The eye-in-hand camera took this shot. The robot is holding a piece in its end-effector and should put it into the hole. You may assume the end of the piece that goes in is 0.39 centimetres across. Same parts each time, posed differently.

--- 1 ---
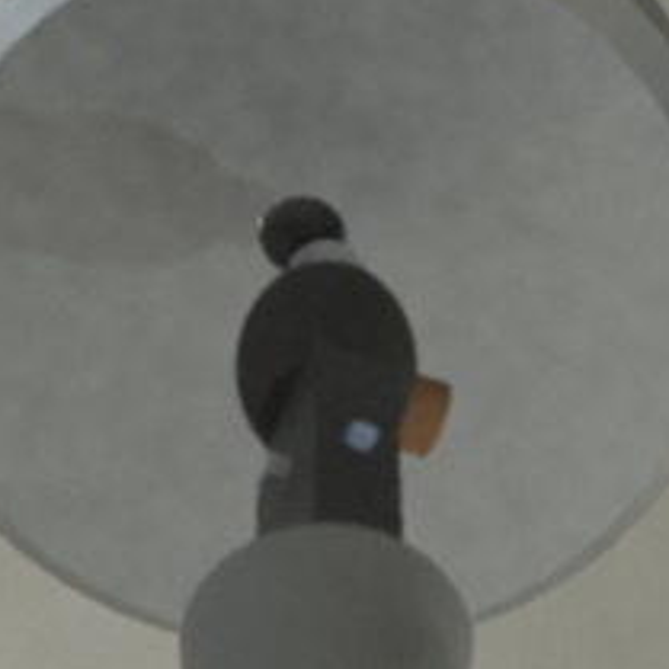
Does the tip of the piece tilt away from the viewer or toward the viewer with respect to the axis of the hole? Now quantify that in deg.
0.0°
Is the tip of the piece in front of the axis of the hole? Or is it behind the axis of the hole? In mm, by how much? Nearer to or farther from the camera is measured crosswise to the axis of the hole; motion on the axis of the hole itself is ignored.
in front, 1 mm
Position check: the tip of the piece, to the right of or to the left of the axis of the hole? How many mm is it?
right, 1 mm
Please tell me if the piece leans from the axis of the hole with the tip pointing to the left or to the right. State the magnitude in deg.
0.0°
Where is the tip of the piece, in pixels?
(326, 273)
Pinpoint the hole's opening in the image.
(301, 237)
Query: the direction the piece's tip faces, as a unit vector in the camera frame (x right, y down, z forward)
[0.00, -0.45, 0.89]

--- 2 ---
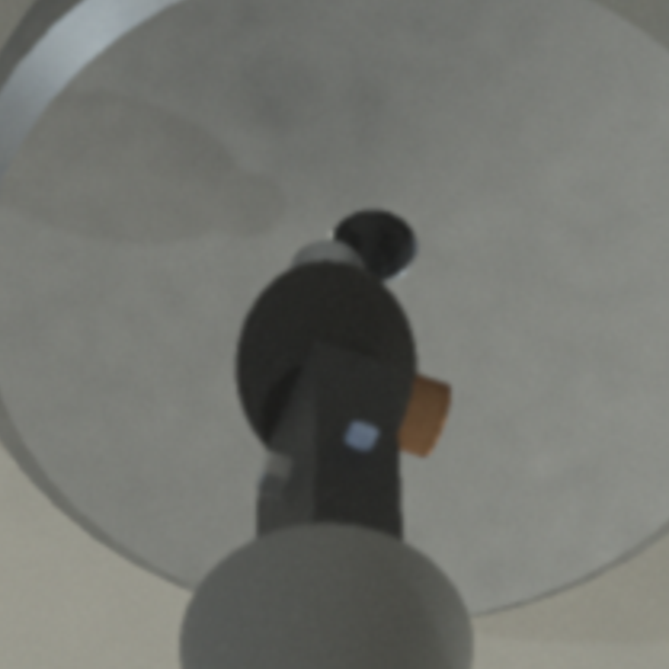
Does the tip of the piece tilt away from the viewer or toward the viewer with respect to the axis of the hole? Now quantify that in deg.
away, 6.7°
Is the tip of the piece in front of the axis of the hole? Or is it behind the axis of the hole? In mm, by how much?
in front, 2 mm
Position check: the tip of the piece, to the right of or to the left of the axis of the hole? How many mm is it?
left, 2 mm
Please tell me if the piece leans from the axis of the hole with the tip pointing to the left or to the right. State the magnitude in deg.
left, 0.2°
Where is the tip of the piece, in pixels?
(326, 273)
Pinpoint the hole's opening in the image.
(372, 247)
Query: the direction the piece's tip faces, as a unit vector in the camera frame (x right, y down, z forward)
[0.00, -0.45, 0.89]

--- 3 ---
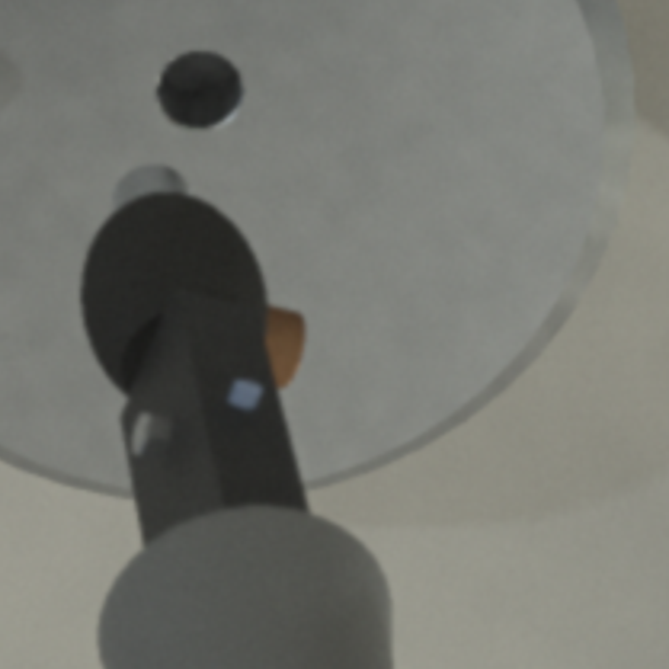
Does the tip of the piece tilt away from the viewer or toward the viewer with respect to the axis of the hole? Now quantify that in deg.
toward, 3.3°
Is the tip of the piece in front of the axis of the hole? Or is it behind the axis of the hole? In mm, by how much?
0 mm
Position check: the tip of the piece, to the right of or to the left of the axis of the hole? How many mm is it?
left, 3 mm
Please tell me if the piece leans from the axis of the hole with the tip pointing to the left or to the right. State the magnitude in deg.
left, 4.9°
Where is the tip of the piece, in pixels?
(151, 196)
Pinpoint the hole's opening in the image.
(199, 91)
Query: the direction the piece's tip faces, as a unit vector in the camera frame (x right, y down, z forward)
[-0.16, -0.53, 0.83]

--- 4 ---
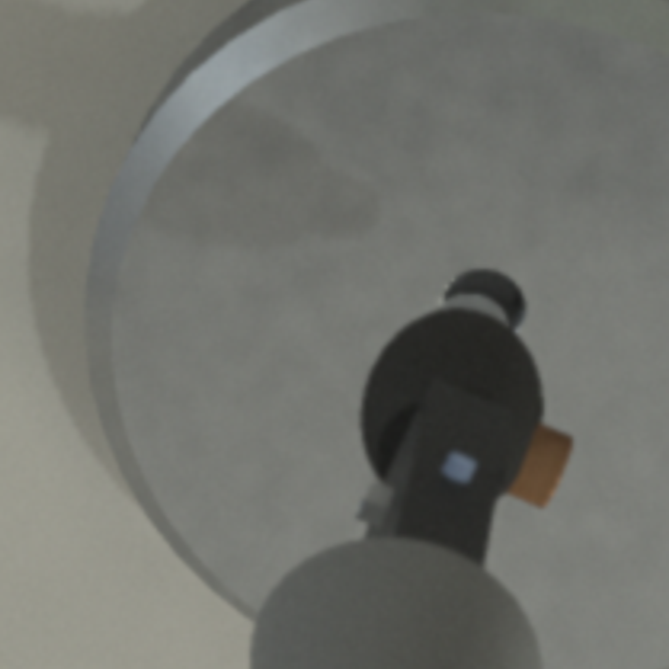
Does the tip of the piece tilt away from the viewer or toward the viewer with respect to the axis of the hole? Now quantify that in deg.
away, 3.5°
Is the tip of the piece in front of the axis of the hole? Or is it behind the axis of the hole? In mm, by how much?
in front, 4 mm
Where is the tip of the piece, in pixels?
(470, 327)
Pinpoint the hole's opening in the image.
(483, 307)
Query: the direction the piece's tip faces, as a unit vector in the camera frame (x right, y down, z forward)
[0.13, -0.40, 0.91]
